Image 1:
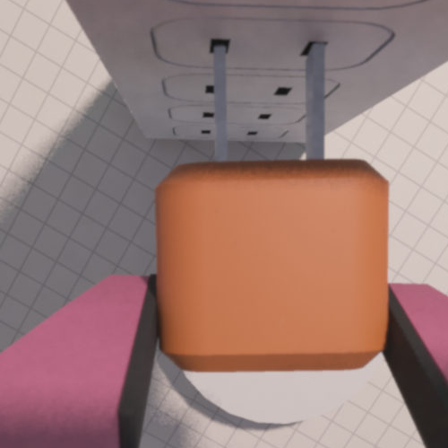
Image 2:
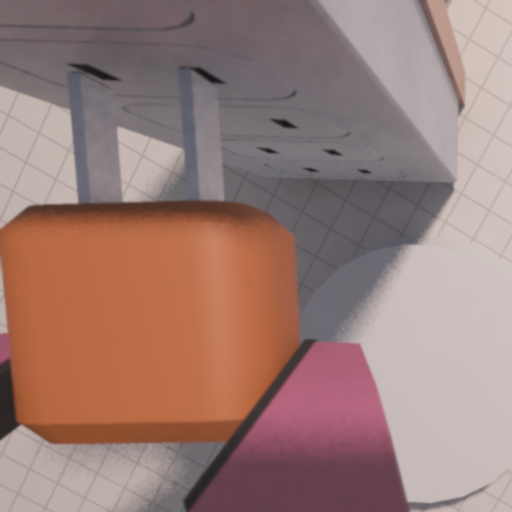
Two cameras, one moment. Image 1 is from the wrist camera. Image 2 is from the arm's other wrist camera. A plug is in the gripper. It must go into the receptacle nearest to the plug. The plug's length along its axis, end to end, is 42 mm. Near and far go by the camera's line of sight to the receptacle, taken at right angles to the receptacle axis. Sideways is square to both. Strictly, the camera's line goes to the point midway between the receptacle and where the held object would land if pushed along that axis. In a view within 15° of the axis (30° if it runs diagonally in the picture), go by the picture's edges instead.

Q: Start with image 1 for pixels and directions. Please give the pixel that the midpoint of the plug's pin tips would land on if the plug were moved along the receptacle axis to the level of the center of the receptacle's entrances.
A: (267, 45)

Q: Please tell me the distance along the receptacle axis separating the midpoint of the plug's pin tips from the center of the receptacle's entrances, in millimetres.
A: 0.7

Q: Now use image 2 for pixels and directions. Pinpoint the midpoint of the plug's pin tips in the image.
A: (144, 77)

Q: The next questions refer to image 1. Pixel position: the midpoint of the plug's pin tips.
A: (267, 51)

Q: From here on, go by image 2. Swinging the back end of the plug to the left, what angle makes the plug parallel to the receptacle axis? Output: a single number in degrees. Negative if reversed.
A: 0

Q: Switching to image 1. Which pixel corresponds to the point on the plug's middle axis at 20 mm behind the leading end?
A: (268, 203)

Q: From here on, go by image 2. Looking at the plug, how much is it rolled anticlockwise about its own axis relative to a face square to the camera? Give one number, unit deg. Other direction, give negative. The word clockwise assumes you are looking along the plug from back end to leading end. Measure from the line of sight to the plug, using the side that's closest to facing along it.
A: 29

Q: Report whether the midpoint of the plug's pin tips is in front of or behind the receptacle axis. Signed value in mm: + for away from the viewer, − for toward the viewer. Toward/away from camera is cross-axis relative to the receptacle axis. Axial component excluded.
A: -1.0

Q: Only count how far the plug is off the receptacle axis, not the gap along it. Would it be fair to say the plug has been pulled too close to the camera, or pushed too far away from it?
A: pulled

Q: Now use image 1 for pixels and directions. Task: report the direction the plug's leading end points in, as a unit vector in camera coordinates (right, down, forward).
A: [-0.02, -0.99, -0.11]

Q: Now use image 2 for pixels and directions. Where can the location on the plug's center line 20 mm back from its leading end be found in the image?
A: (157, 251)

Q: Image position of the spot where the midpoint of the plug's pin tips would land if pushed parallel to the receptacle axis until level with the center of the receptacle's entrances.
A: (144, 71)

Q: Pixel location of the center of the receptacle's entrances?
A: (149, 74)

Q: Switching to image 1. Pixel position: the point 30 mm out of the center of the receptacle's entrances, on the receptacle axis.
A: (256, 270)

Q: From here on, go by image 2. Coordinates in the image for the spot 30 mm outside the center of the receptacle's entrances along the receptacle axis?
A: (166, 328)

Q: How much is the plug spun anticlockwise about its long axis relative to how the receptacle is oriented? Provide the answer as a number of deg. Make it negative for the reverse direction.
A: 2

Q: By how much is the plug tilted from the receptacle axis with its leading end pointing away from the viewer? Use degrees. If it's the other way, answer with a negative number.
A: 5

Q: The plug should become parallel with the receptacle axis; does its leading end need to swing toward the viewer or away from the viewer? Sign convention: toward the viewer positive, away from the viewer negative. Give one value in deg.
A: 5

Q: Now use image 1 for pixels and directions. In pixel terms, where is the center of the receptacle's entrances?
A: (266, 47)
